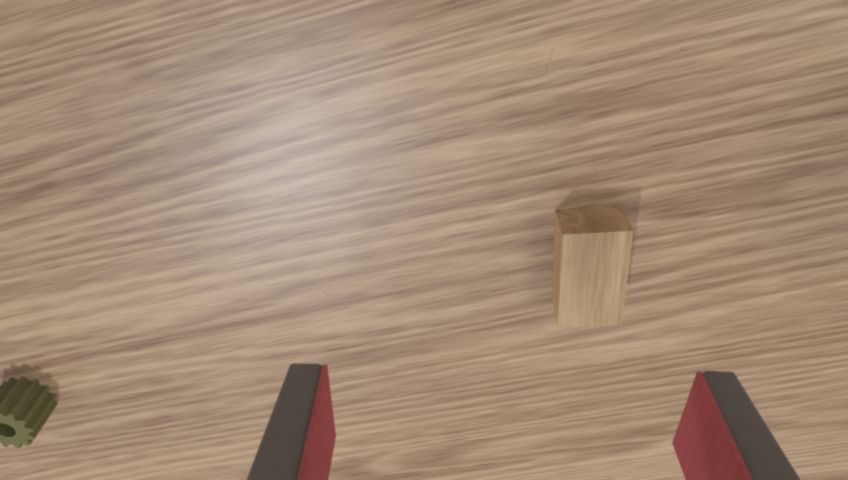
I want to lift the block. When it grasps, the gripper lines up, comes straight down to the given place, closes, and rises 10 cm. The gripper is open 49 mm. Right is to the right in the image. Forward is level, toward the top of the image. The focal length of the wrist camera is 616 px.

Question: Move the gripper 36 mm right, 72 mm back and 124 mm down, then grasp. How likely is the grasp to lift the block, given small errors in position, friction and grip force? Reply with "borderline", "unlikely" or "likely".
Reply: borderline

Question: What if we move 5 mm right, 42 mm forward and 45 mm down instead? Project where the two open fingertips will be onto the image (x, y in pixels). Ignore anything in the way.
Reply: [382, 9] and [687, 11]

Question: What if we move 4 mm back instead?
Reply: [334, 421] and [676, 428]
